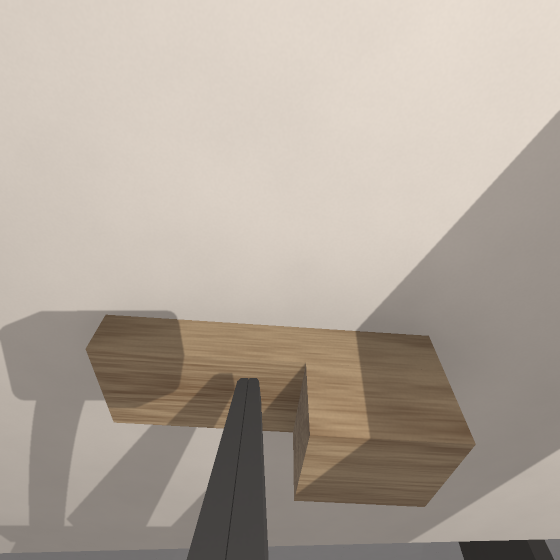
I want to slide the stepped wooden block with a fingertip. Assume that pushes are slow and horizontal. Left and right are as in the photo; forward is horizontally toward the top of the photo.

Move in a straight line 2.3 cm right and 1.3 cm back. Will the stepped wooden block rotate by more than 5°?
Yes

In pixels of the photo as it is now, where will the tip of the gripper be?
(329, 414)

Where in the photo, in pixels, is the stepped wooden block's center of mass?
(301, 400)

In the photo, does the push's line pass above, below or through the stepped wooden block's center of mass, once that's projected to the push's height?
Above it
